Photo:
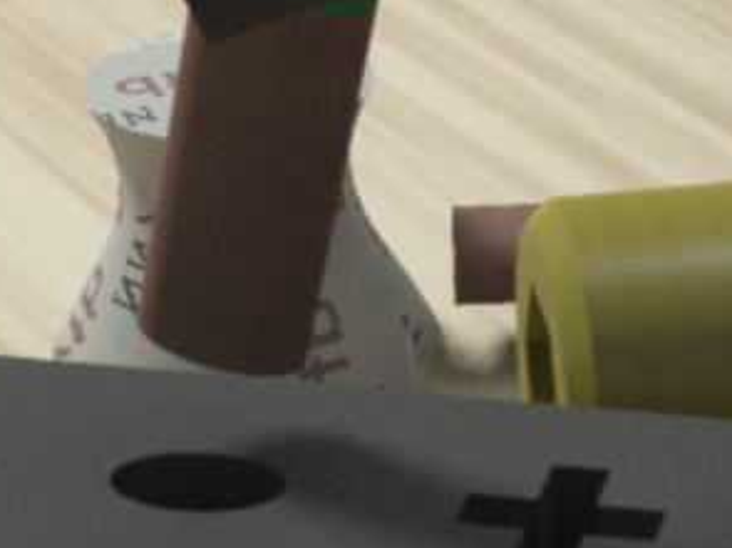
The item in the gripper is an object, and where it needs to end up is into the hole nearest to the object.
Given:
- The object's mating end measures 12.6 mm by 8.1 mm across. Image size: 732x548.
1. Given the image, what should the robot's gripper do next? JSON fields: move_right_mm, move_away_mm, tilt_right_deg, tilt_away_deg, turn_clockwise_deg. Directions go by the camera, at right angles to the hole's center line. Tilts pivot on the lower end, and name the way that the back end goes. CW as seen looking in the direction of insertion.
{"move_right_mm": -2.4, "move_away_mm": -7.9, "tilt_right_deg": -12, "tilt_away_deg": 5, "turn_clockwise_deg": 0}
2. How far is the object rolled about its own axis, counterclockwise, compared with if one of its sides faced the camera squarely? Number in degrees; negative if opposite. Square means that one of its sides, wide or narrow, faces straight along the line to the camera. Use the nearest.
-12
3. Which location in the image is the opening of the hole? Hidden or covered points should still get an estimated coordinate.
(197, 481)
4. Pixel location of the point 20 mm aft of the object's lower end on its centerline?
(266, 92)
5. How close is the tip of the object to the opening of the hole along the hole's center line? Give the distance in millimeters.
6.9 mm
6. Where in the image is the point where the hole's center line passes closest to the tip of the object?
(190, 395)
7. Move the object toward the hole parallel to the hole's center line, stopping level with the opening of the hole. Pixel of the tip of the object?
(227, 425)
